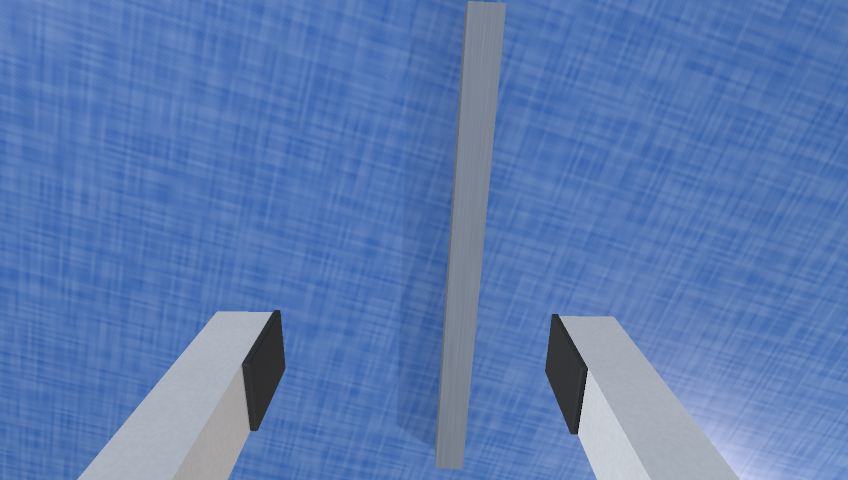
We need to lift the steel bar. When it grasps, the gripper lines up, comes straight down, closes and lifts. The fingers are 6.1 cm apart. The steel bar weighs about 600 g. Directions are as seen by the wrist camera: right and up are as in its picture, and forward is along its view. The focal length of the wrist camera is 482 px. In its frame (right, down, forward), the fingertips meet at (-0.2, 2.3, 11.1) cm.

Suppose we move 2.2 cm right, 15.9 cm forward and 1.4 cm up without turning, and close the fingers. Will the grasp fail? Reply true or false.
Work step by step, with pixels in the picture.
Open fingertips: (405, 255) and (514, 257)
Their height above the table: 0.9 cm
Way in: clear.
The fingers overlap it by 0.7 cm from their tips.
Width at the pads: 1.7 cm
Once gripped, the pads press on it head-on.
Weight: about 600 g
Center of mass: (463, 269), 0.8 cm horizontally from the middle of where it's gripped
The pads can hold that.
Answer: false
